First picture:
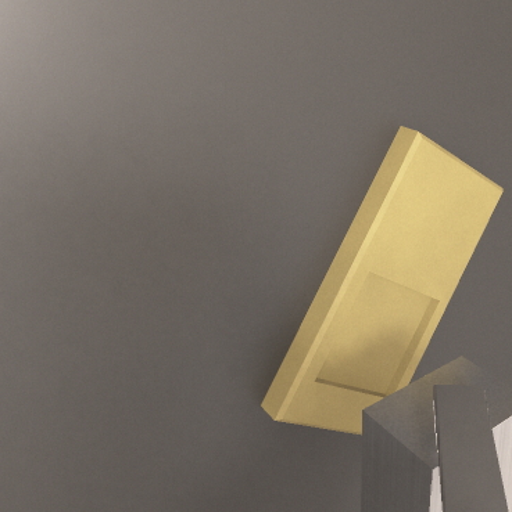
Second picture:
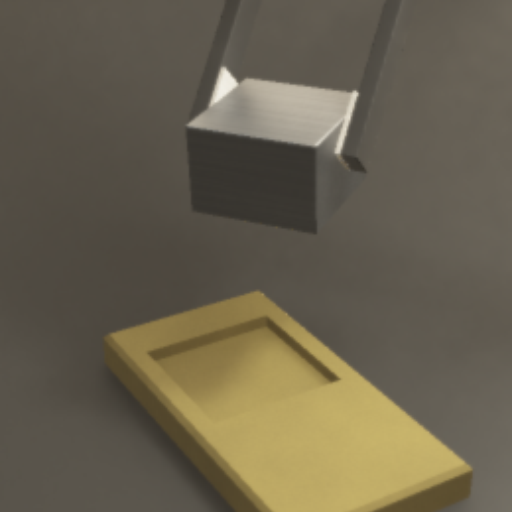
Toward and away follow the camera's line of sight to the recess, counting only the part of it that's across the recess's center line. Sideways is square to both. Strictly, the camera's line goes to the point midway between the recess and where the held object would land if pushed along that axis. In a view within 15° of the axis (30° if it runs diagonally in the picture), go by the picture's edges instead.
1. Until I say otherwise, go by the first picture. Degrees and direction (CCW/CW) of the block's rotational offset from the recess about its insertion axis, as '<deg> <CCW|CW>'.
34 CCW
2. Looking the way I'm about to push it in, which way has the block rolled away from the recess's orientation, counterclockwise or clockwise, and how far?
Counterclockwise, 34°.
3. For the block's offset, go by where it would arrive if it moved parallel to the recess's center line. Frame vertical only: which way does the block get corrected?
Toward the top
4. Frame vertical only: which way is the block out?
Toward the bottom
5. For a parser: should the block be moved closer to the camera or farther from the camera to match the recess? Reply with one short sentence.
It should be moved farther from the camera.
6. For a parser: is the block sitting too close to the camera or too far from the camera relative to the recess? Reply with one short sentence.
It is too close to the camera.
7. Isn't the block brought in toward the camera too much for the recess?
Yes
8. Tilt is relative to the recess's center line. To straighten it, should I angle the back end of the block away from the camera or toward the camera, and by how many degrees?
Toward the camera, 2 degrees
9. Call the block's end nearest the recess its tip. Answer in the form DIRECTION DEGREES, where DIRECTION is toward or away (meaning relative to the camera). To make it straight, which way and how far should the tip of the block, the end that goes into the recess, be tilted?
away 2
